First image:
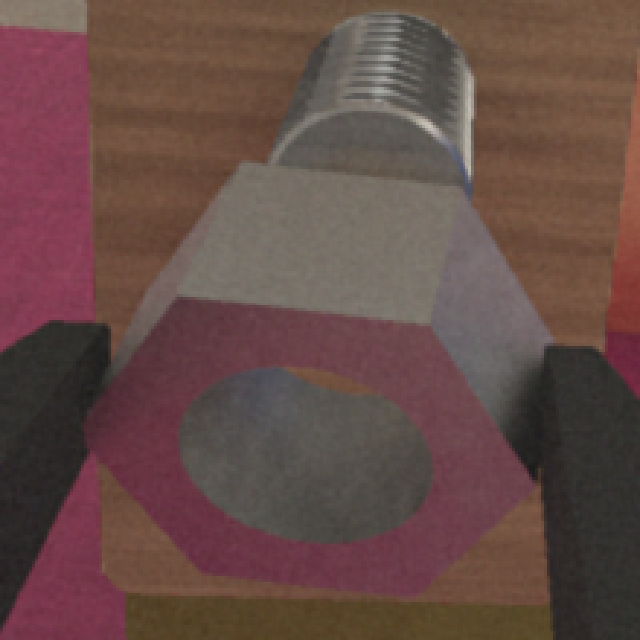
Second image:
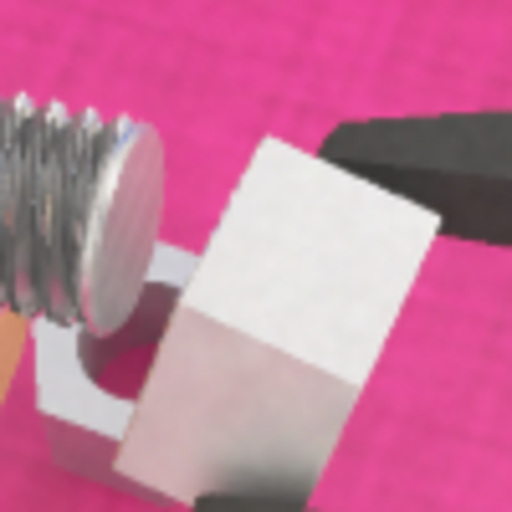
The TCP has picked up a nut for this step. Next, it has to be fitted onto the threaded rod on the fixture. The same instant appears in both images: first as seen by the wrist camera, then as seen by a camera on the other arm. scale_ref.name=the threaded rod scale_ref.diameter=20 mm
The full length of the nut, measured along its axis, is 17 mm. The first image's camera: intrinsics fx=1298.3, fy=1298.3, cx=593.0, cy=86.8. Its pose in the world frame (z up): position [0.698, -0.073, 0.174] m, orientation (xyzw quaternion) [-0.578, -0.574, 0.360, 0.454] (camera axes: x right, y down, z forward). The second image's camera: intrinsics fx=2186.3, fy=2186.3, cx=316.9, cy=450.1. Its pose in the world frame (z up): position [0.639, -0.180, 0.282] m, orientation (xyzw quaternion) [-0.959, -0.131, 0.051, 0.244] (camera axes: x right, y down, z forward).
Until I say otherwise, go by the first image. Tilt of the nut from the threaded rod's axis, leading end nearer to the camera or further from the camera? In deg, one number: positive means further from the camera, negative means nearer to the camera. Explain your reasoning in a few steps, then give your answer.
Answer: Leading end at (351, 313)
10 mm back along its center line: (326, 395)
If it were straight, that would be at (340, 373)
The difference has a component of 25.3 px further from the camera
At about 10.35 px/mm, that's 25.3 / 10.35 = 2.4 mm
Its tail end leans asin(2.4 / 10) = 14° that way, so its leading end points nearer to the camera
Final answer: -14

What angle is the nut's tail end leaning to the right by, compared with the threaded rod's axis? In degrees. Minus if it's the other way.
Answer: -5

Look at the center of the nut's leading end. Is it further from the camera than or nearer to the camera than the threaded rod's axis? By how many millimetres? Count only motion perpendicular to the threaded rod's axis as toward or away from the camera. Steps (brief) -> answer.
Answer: The first image: leading end at (351, 313), threaded rod at (367, 202)
The second image: leading end at (195, 303), threaded rod at (132, 231)
Let g be the gap along the axis, d the offset away from the first image's camera, and s the offset to the right in the first image
s ≈ 0.4 mm
In the first image it looks 10.2 mm out along the axis: 0.42 g + 0.91 d = 10.2
In the second image it looks 7.0 mm out along the axis: 0.96 g + 0.21 d + 0.17 s = 7.0
Solving: g = 5.3 mm, d = 8.8 mm
Final answer: 8.8 mm further
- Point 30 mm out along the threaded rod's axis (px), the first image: (333, 380)
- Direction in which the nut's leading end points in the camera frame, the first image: [0.05, -0.54, 0.84]
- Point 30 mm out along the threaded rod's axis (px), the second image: (461, 304)
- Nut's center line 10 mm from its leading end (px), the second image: (294, 349)
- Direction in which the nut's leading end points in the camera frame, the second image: [-0.91, -0.42, 0.00]
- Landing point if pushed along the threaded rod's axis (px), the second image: (140, 290)
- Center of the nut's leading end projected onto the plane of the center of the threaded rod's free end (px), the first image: (356, 285)
